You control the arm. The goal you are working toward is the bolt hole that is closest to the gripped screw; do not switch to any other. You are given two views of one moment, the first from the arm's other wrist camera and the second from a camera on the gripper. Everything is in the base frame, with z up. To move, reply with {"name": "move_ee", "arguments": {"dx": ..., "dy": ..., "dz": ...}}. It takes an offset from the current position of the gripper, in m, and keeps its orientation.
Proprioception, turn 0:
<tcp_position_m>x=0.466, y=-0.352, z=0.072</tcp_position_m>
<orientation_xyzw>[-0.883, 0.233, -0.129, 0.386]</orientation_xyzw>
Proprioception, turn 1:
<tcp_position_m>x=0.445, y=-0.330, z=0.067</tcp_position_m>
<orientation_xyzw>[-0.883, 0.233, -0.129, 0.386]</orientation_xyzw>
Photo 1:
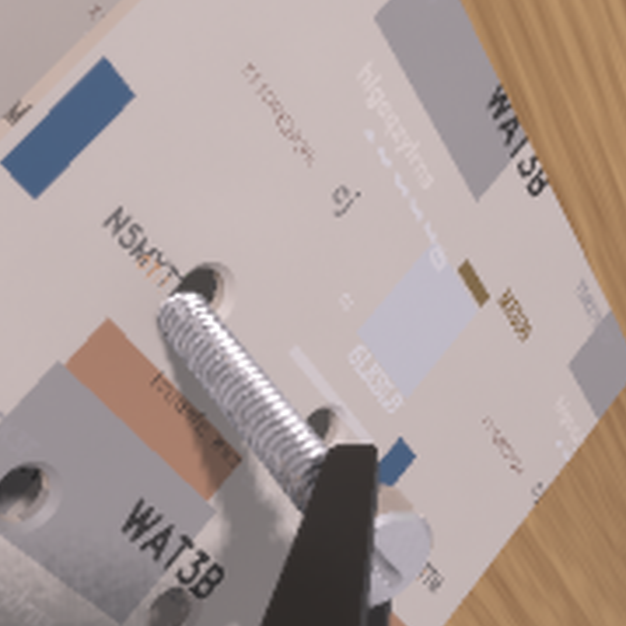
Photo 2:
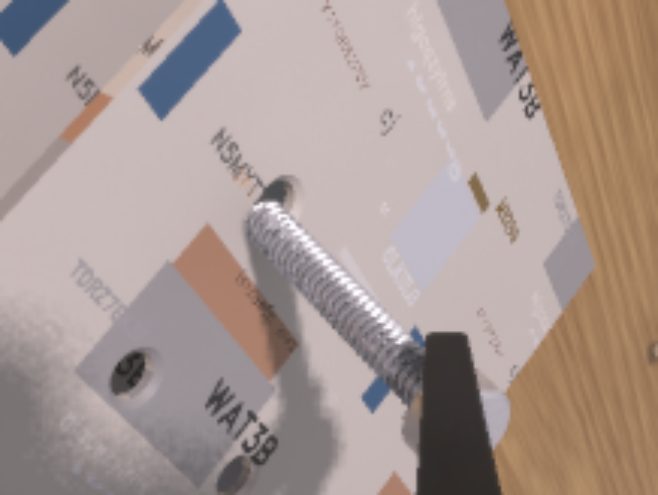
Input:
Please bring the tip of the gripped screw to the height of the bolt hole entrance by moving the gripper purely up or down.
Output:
{"name": "move_ee", "arguments": {"dx": 0.000, "dy": 0.000, "dz": -0.001}}
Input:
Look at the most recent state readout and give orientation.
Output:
[-0.883, 0.233, -0.129, 0.386]
